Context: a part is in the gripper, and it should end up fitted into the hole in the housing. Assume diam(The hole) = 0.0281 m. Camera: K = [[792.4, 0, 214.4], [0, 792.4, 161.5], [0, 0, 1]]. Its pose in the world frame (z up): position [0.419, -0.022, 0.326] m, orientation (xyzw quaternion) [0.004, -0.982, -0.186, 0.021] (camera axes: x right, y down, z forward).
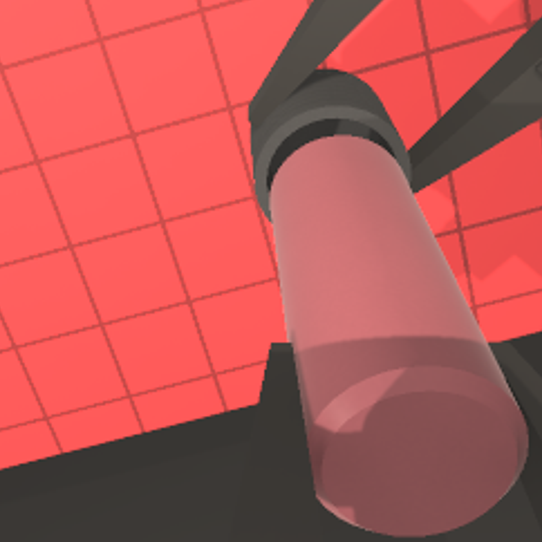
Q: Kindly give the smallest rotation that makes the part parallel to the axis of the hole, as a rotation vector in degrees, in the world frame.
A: [0, 0, 0]

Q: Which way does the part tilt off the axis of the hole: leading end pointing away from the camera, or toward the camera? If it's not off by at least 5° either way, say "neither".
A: neither

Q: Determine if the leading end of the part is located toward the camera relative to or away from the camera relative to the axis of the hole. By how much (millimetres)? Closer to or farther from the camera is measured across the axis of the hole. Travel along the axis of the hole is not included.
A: 0.0 mm

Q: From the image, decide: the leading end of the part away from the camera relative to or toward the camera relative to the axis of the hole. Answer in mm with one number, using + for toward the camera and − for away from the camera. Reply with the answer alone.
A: 0.0

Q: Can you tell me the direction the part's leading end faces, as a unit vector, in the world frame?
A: [-0.04, -0.06, -1.00]

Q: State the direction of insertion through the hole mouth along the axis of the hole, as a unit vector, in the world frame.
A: [-0.04, -0.06, -1.00]

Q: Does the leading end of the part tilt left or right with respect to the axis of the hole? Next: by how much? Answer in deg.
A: 0.1° right
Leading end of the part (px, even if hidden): (336, 193)
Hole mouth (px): (332, 179)
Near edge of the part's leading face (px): (321, 143)
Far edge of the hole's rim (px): (348, 233)
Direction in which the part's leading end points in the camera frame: [0.00, -0.42, 0.91]
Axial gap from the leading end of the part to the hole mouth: 6.7 mm
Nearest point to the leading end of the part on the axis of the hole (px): (336, 193)
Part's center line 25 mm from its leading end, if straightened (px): (355, 257)
